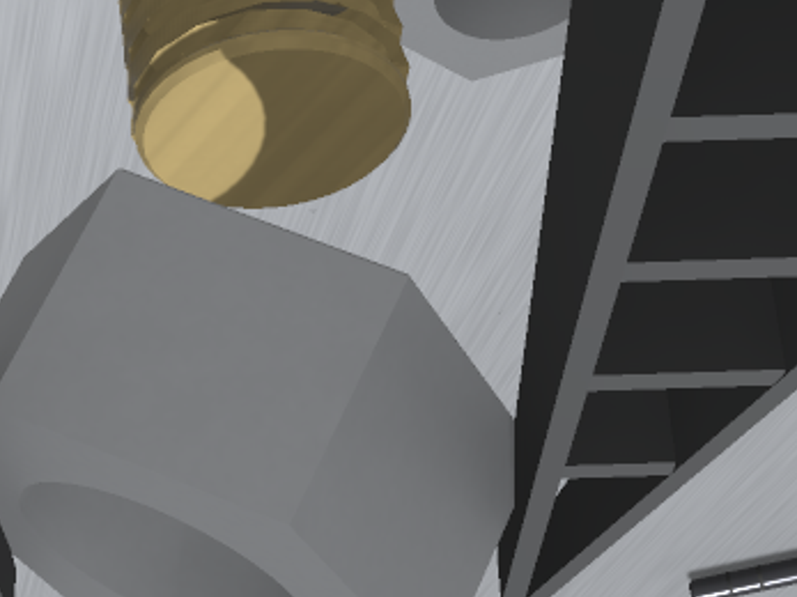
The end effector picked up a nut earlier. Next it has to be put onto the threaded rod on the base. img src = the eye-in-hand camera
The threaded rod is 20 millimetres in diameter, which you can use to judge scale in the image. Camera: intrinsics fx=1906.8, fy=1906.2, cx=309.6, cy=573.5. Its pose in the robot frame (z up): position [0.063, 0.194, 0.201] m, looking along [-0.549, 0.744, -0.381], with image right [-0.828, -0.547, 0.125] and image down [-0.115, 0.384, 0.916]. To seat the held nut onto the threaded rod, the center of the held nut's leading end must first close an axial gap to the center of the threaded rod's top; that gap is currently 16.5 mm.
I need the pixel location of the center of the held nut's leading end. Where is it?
(276, 348)
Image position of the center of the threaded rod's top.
(274, 133)
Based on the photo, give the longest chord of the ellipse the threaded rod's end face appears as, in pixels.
262 px
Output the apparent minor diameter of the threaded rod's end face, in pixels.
156 px
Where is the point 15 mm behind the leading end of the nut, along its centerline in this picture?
(178, 542)
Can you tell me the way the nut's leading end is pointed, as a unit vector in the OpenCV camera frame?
[0.40, -0.86, 0.32]
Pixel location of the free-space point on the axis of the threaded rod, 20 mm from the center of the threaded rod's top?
(310, 388)
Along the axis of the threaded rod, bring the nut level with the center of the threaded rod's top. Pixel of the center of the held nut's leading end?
(247, 139)
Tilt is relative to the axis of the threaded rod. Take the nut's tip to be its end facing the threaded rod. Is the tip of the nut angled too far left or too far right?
Too far right
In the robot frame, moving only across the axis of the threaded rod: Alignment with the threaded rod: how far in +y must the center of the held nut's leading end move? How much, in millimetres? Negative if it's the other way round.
-1
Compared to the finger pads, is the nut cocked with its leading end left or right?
right
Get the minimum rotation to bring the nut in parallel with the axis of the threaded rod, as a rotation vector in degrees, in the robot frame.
[19, -25, 0]
